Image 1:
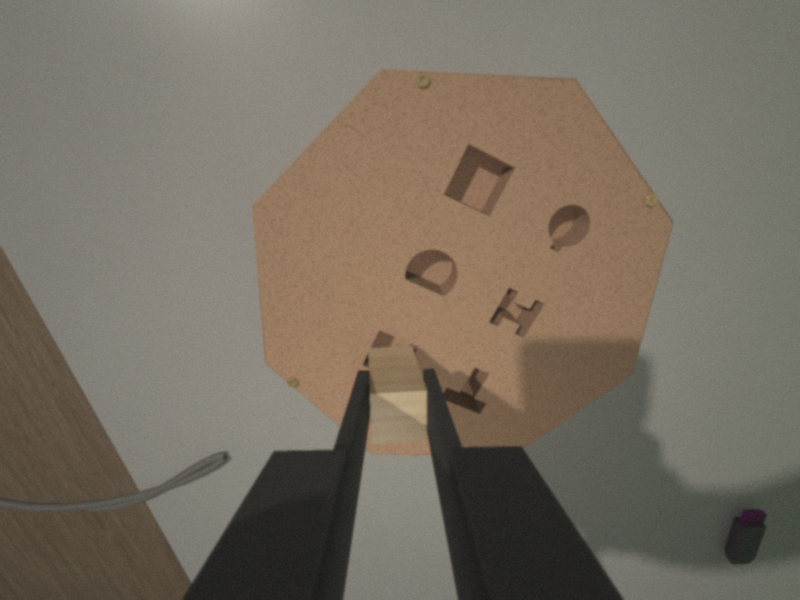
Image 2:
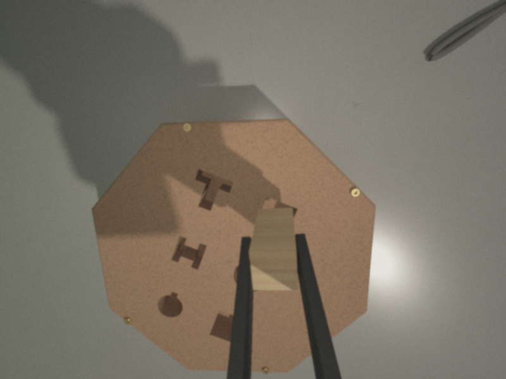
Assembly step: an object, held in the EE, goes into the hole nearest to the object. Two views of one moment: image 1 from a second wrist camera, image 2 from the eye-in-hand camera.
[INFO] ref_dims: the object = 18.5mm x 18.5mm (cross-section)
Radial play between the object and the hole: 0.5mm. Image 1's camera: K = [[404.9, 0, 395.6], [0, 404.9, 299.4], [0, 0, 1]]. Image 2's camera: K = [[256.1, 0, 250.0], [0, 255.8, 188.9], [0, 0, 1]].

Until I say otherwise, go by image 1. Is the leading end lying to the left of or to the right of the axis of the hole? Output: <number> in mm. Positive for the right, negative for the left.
0
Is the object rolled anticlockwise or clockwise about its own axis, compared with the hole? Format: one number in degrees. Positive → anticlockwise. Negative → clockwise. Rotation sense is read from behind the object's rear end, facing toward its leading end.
26
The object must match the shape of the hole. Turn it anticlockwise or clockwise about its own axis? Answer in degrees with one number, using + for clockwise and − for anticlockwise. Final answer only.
26
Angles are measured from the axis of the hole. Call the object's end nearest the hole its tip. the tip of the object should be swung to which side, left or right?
right
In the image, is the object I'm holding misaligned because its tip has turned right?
No
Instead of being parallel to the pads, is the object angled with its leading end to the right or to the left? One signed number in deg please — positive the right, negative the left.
-4
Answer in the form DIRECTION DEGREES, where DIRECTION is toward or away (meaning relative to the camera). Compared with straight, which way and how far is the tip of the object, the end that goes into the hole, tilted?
away 6
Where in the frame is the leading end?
[390, 367]
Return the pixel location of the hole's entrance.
[390, 355]
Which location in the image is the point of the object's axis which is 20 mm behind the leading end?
[394, 388]
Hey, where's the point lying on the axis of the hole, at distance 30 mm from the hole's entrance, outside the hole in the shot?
[389, 392]
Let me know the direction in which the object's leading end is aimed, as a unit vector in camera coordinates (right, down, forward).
[-0.08, -0.24, 0.97]
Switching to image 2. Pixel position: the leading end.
[276, 223]
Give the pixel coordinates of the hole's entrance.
[276, 217]
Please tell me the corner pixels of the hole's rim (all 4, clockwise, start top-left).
[266, 197], [297, 208], [285, 237], [254, 226]
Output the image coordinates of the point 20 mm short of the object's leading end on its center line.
[275, 242]
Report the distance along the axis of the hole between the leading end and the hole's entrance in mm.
10 mm
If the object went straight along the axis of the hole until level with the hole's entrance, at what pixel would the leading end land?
[275, 217]
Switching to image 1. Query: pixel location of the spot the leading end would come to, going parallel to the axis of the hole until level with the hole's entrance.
[390, 356]
